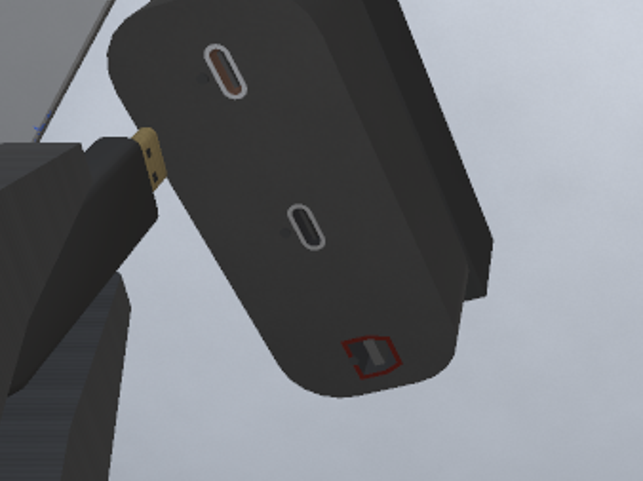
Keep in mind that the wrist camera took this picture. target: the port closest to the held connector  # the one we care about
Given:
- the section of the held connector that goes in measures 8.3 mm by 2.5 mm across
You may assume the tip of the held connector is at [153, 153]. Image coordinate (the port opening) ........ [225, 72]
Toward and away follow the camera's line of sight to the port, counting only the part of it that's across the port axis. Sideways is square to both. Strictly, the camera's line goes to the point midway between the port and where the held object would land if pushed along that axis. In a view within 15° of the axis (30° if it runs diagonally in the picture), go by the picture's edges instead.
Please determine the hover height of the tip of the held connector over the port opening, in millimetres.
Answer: 29.3
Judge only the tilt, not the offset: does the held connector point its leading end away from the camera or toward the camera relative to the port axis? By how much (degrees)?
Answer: 0.0°
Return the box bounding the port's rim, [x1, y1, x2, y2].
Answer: [209, 48, 242, 94]
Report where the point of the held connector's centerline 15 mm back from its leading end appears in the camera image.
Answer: [98, 212]
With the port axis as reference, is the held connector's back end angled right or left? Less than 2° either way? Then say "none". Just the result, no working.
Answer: none
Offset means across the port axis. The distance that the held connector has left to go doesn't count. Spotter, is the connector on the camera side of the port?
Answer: Yes
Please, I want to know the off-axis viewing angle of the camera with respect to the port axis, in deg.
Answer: 31.3
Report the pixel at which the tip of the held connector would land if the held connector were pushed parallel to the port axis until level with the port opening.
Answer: [230, 70]
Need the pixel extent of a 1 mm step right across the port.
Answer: 6.4
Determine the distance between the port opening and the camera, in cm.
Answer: 14.9 cm
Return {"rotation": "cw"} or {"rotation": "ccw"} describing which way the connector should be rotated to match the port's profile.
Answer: {"rotation": "ccw"}
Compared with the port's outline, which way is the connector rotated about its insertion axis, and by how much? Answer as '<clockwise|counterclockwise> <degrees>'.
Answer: clockwise 16.3
